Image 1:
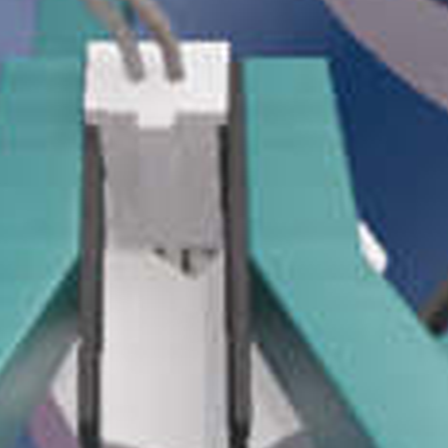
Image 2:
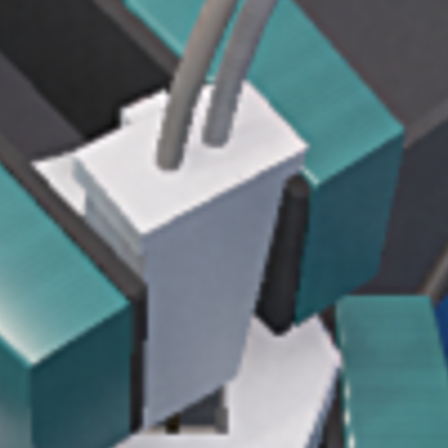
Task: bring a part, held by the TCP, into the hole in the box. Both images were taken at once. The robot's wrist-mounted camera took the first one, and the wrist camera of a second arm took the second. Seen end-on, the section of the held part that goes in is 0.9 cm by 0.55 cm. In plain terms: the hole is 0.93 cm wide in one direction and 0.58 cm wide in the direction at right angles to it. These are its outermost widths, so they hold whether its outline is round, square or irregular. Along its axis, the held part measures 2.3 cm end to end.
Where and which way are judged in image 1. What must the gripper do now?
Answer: Tilt the part's tail end 3 degrees right and 2 degrees towards the camera, pivoting on its tip. Twist it 34 degrees clockwise, as seen from its tail end. Then guide it straight in.
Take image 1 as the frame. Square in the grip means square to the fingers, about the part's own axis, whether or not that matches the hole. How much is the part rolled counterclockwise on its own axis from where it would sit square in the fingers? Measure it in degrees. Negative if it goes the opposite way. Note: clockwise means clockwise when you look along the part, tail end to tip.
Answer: -2
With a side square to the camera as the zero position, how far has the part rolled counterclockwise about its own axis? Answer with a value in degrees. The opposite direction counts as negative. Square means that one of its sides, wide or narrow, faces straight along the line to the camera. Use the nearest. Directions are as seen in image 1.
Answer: -8
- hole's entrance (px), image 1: [172, 227]
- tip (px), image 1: [171, 220]
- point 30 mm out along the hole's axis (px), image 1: [170, 41]
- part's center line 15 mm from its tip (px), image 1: [162, 129]
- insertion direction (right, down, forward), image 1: [0.03, 0.51, 0.86]
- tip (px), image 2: [152, 381]
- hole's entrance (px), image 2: [151, 394]
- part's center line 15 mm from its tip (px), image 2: [176, 236]
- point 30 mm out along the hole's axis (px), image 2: [171, 73]
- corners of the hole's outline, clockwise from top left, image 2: [75, 355], [224, 355], [228, 435], [75, 435]
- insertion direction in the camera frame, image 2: [0.00, 0.54, 0.84]
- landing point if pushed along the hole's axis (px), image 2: [151, 393]
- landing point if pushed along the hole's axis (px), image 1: [171, 228]
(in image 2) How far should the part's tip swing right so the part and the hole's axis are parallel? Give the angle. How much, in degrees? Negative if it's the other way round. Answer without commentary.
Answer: 3
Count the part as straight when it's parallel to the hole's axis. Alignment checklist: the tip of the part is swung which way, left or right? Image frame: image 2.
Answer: left
